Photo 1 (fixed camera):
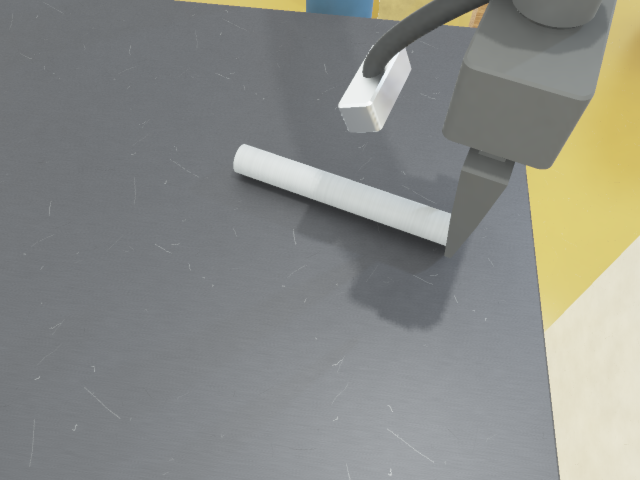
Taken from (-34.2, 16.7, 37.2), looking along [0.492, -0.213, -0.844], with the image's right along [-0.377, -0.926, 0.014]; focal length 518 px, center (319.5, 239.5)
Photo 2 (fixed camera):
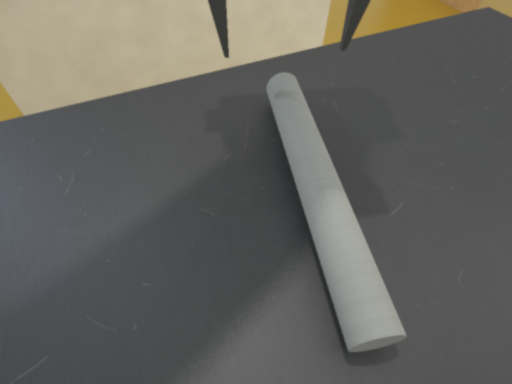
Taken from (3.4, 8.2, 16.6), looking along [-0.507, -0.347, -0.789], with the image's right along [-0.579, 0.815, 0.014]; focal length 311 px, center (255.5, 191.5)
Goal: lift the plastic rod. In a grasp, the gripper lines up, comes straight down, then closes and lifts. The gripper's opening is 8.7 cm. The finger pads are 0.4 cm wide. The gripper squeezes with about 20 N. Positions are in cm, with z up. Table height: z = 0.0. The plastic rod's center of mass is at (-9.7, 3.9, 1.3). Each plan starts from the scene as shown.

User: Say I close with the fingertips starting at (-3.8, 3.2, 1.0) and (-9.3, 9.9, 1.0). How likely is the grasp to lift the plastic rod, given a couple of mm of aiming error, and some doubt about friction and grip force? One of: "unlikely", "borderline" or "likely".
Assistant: likely

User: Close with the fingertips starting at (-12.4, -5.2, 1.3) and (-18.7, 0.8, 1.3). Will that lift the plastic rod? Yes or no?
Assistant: Yes

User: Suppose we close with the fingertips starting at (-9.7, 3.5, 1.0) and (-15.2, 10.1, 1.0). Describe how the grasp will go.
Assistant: A finger hits the plastic rod on the way in.

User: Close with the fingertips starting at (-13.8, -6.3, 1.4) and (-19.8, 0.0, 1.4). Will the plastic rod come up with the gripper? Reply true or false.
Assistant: true

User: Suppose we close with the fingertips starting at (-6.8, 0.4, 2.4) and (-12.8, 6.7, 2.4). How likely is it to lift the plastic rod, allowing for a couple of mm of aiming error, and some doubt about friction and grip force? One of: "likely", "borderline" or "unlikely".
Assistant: unlikely

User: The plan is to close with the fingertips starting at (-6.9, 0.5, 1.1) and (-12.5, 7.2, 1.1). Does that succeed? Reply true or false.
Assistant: true

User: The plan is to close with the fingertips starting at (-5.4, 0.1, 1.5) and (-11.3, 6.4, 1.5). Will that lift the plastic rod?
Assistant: Yes

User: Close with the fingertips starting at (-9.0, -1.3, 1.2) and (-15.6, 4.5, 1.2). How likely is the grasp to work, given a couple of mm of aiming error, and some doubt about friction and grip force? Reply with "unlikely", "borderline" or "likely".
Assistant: likely
